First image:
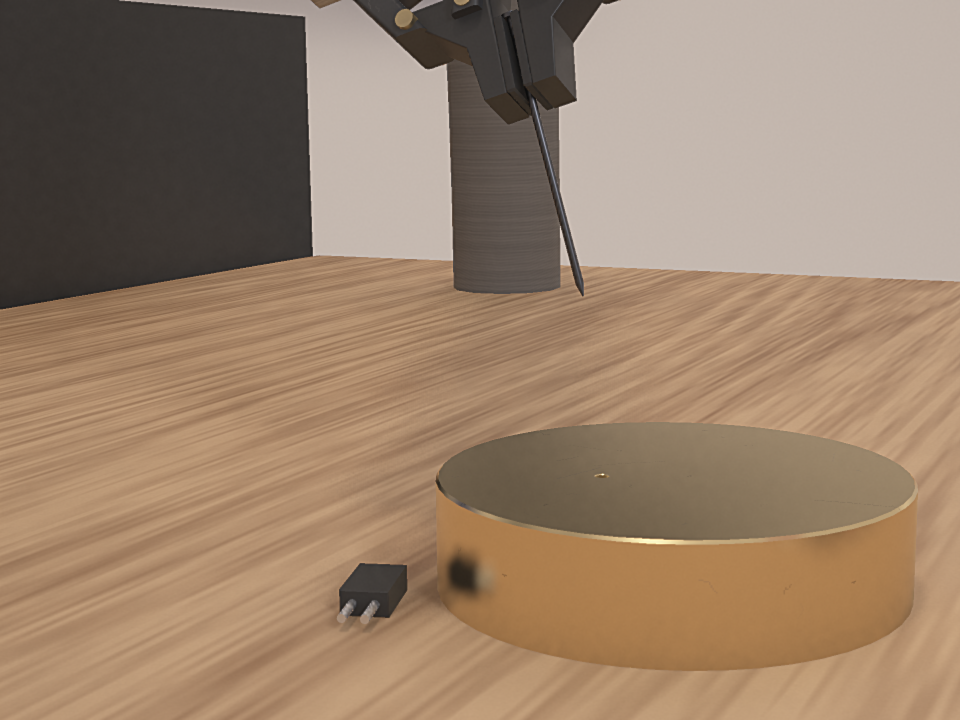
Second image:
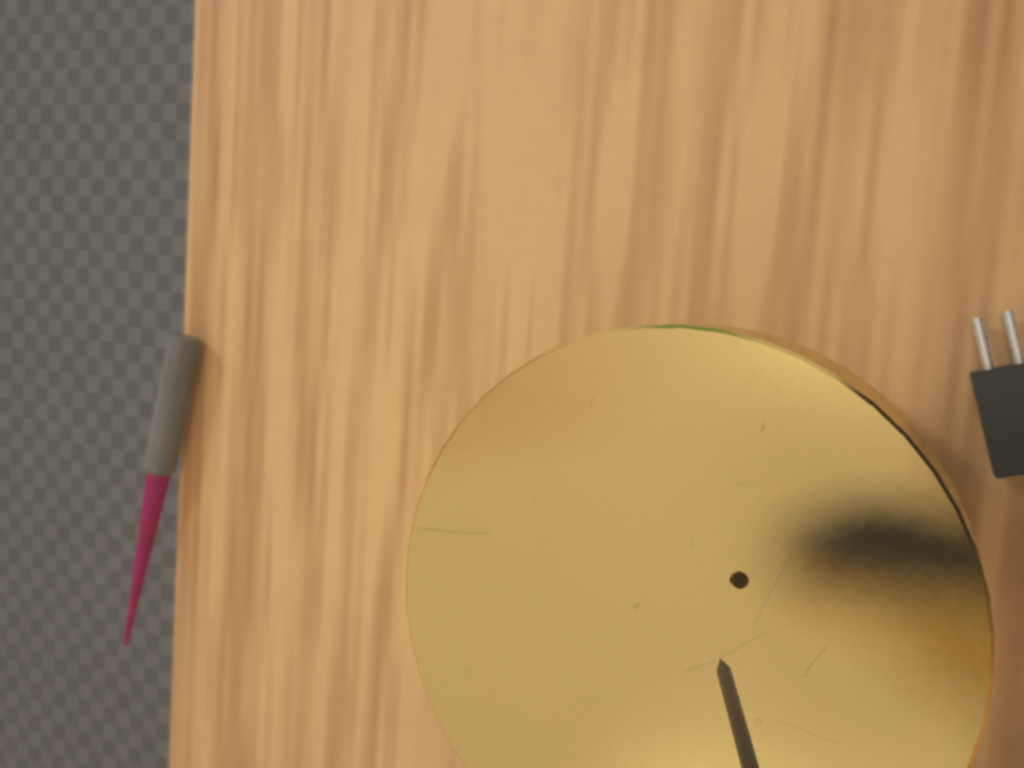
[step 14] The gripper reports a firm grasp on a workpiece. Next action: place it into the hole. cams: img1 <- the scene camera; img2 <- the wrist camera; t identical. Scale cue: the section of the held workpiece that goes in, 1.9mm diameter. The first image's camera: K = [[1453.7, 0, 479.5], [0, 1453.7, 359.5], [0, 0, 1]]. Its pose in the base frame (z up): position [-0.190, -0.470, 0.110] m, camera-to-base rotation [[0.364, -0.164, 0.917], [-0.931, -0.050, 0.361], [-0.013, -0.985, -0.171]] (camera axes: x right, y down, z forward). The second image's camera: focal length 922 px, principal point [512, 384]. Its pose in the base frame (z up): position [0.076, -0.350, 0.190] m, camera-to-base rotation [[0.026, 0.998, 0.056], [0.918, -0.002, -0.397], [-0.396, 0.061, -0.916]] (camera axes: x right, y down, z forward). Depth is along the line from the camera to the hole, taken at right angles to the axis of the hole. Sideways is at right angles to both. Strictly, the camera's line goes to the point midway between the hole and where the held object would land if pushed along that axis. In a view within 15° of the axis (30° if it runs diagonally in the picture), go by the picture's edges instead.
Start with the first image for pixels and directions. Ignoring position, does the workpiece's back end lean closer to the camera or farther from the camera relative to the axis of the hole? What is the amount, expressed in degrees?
farther, 15°
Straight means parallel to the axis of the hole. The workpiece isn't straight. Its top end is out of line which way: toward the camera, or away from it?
away
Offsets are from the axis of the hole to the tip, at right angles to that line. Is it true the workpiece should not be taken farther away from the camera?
Yes
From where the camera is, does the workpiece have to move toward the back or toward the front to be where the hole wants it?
front
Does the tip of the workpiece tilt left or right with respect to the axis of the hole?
right
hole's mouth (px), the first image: [602, 475]
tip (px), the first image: [583, 296]
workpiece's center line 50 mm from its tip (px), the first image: [528, 86]
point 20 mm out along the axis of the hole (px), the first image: [602, 390]
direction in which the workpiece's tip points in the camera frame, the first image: [0.24, 0.96, -0.10]
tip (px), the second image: [720, 659]
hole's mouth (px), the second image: [739, 580]
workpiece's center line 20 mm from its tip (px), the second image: [745, 749]
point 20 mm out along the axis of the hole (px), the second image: [717, 613]
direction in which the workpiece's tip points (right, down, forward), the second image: [0.08, -0.22, 0.97]
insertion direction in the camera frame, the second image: [0.40, -0.06, 0.92]
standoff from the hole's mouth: 41 mm
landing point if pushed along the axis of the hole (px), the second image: [765, 581]
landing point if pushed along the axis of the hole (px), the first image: [583, 474]
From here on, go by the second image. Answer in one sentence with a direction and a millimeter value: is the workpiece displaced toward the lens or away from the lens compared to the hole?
It is displaced 2 mm toward the lens.
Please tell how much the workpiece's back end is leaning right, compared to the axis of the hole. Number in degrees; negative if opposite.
21
